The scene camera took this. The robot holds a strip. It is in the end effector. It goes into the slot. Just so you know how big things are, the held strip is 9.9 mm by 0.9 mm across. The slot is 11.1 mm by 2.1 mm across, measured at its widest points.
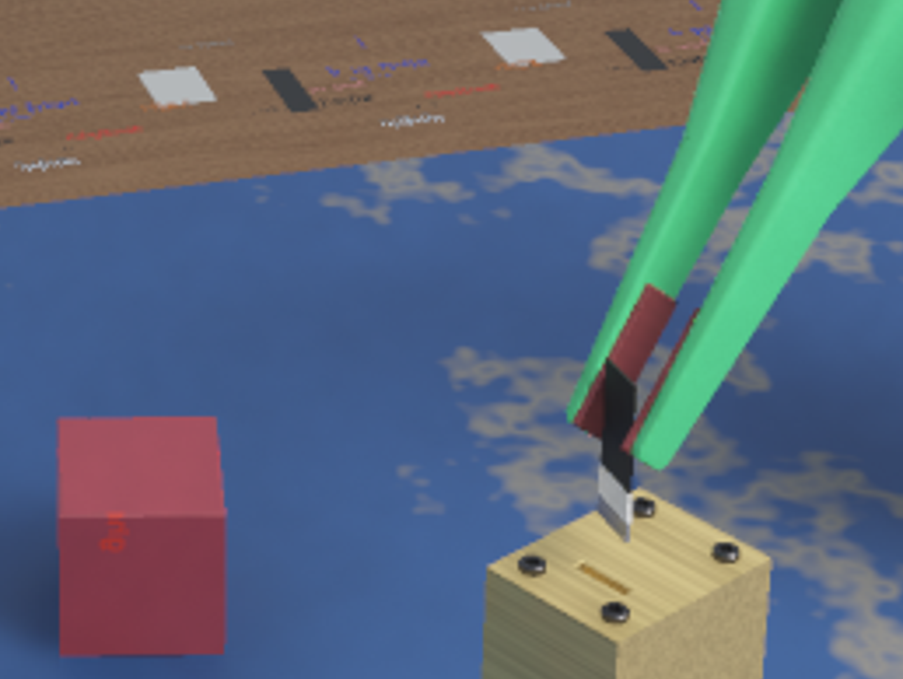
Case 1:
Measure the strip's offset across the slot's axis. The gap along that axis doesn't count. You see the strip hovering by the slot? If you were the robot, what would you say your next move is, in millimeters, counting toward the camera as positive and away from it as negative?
+3.8 mm

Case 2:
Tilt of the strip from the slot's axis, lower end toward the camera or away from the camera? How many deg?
2 degrees away

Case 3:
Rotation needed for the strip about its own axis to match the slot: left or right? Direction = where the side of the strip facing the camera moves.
Right

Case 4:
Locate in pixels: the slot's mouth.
(603,577)

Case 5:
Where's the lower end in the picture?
(613,527)

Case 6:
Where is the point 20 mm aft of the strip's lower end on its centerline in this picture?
(618,427)

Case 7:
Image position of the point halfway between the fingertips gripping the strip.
(612,445)

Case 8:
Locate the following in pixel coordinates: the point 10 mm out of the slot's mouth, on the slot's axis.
(606,527)

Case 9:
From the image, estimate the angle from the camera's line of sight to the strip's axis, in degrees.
56

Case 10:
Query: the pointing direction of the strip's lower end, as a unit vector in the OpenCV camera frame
[0.04, 0.91, 0.41]

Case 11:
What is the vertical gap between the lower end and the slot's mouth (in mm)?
7.8

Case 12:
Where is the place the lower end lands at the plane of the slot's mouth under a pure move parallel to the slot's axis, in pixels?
(611,566)

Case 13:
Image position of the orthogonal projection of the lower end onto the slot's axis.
(605,538)
